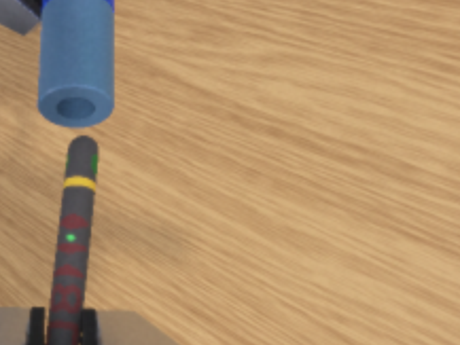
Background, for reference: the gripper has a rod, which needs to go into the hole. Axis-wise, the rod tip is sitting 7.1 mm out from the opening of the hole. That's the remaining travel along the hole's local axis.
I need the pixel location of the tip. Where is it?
(84, 137)

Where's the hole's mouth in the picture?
(75, 108)

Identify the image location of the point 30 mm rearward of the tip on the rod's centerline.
(69, 283)

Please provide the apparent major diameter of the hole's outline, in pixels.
39 px

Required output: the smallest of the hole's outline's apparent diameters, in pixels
22 px

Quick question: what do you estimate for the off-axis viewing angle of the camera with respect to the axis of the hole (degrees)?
57 degrees

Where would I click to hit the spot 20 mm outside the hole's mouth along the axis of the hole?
(73, 199)

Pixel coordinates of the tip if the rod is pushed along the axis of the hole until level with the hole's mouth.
(85, 106)

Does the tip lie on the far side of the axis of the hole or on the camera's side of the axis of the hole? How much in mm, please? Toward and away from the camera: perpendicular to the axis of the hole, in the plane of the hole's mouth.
camera's side, 1 mm

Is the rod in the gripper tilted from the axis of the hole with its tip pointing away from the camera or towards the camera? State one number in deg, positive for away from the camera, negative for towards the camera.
0

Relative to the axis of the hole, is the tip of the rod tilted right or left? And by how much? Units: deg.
right, 4 degrees

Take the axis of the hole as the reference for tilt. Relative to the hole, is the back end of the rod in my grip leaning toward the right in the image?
No
